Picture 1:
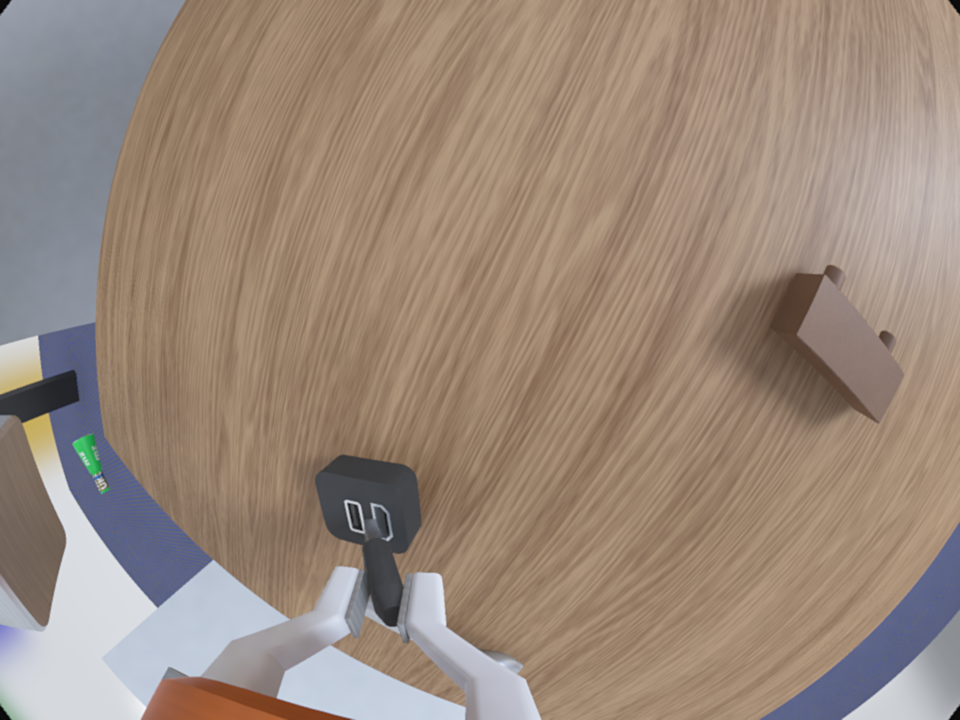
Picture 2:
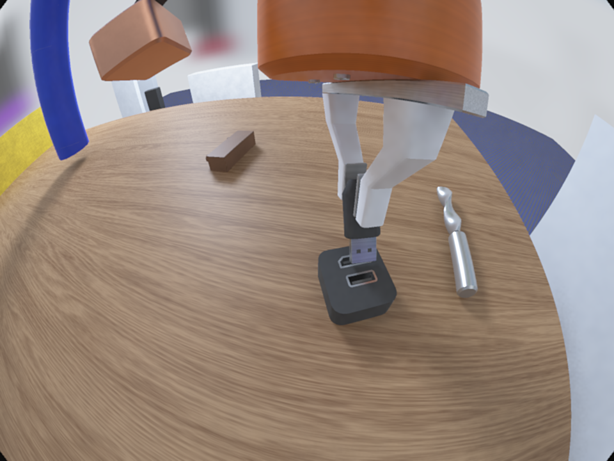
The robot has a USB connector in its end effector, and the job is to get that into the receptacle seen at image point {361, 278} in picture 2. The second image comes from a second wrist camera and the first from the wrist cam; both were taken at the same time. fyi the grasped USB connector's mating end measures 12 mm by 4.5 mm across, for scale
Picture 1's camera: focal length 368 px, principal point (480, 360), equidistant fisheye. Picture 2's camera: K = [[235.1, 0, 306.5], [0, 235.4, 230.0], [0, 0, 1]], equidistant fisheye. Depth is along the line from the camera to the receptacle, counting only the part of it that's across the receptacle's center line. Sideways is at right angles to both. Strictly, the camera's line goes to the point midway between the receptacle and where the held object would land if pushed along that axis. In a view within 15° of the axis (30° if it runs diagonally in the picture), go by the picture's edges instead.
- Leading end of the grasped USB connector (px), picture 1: (370, 531)
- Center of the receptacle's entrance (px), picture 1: (355, 517)
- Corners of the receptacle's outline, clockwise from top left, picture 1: (346, 502), (358, 504), (363, 531), (352, 528)
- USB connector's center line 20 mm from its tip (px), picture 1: (381, 572)
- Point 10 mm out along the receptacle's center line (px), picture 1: (341, 533)
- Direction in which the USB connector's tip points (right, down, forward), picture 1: [-0.39, -0.26, 0.88]
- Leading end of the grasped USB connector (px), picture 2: (362, 261)
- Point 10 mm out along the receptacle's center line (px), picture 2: (365, 265)
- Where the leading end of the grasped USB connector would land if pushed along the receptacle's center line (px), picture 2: (361, 264)
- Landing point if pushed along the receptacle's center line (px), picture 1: (374, 527)
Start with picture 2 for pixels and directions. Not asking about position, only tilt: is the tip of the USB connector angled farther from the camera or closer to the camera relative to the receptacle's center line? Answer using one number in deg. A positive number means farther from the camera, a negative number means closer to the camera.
-32
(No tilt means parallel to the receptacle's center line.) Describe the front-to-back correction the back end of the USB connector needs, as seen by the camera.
Leaning toward the camera
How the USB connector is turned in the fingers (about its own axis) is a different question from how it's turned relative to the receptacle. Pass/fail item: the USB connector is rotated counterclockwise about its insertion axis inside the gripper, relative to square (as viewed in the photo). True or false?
False
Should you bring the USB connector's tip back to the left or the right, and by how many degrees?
The left, 15°
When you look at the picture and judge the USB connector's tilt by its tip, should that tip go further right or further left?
The tip should go further left.
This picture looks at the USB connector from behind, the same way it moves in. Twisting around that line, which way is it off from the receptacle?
Clockwise.
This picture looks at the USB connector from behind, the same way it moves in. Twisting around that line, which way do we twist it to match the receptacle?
Counterclockwise.
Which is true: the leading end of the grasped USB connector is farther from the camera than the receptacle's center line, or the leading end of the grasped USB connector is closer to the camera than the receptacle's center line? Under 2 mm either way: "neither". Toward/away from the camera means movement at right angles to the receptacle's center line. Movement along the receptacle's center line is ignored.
Farther
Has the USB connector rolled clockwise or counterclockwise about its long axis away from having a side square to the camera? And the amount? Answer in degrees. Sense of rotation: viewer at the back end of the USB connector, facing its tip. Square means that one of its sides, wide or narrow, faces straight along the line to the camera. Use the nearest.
16° counterclockwise
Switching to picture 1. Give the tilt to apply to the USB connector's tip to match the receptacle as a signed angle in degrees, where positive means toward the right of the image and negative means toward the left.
+29°
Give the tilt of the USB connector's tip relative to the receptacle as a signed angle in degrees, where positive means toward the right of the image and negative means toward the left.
-29°
